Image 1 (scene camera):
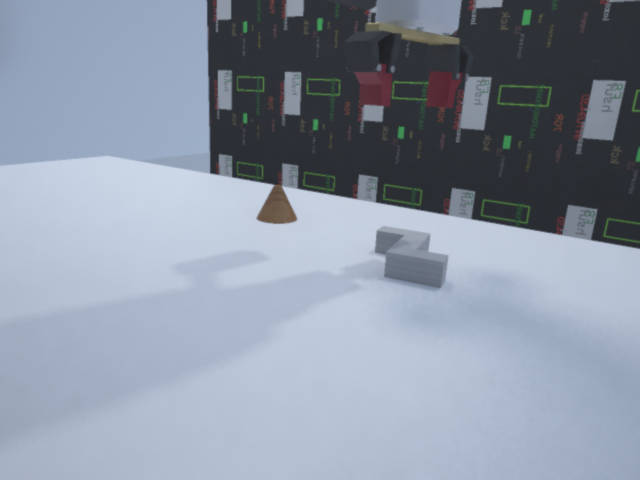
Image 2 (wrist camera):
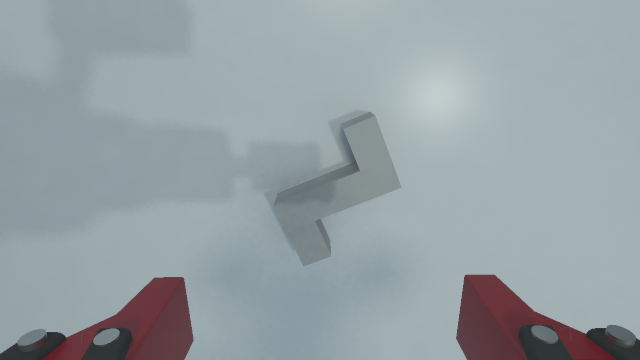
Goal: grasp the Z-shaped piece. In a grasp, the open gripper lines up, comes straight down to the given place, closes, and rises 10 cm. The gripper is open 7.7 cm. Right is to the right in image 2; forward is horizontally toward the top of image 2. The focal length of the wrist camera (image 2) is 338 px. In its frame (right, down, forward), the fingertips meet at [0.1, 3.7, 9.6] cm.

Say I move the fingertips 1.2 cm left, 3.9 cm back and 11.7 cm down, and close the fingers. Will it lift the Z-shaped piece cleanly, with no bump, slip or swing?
Yes

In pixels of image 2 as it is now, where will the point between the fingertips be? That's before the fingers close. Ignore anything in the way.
[303, 239]

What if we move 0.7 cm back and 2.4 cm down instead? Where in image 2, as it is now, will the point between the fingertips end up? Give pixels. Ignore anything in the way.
[323, 280]

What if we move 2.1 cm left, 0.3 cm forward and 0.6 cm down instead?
[253, 288]

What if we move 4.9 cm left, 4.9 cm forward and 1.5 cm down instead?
[151, 130]

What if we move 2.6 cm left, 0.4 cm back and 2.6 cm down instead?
[252, 271]
